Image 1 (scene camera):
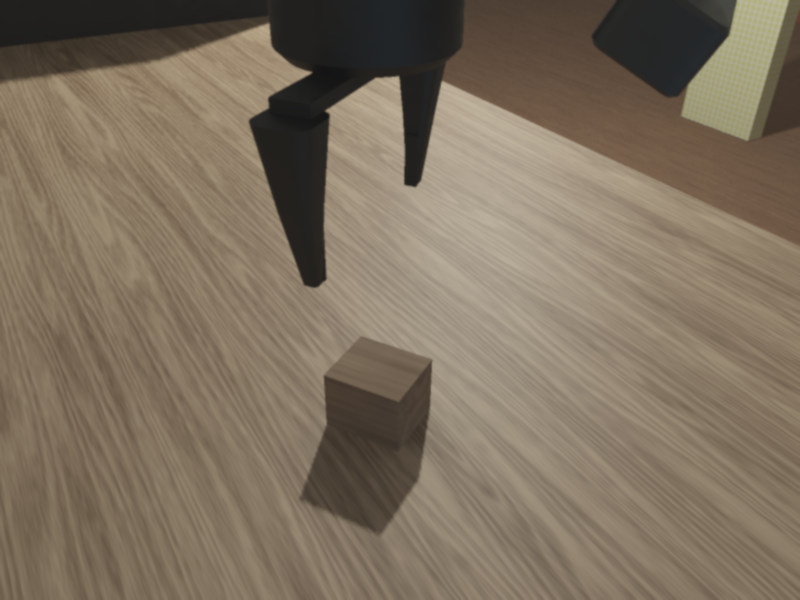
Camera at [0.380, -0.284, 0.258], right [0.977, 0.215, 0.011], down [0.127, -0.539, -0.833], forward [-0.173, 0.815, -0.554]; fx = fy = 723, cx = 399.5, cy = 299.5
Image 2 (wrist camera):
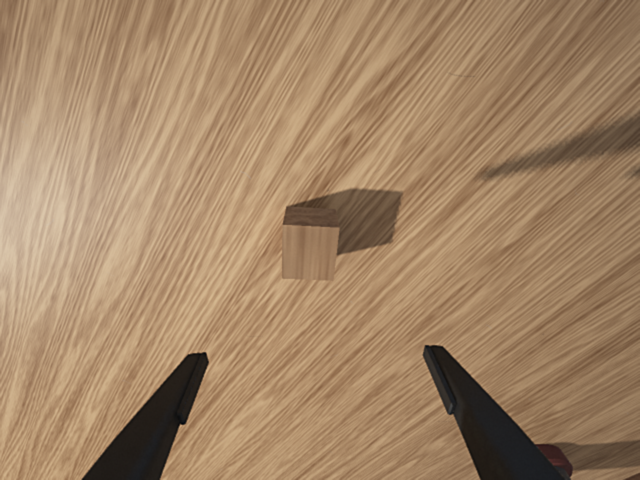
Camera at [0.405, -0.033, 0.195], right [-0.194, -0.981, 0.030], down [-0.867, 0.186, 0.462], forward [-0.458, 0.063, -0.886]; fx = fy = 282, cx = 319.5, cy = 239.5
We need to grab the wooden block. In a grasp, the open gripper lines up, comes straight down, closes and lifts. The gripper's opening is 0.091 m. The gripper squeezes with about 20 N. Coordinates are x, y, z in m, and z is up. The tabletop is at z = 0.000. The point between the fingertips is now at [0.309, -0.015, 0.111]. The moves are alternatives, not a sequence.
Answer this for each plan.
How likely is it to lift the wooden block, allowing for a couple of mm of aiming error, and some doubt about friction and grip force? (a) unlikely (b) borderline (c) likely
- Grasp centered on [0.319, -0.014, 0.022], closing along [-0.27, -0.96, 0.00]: c
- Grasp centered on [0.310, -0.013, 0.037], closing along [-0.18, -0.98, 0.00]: a
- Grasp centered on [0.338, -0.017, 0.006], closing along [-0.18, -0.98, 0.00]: a
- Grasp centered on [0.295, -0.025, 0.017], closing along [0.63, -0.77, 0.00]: a
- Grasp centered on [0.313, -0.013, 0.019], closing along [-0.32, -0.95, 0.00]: c
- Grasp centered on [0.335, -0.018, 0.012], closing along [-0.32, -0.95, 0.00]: b
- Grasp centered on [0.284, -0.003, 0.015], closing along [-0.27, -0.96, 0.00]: a
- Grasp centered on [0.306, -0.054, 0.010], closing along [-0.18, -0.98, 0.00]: a
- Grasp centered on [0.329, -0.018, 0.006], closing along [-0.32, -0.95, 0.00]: c
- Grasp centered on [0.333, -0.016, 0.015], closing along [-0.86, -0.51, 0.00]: a
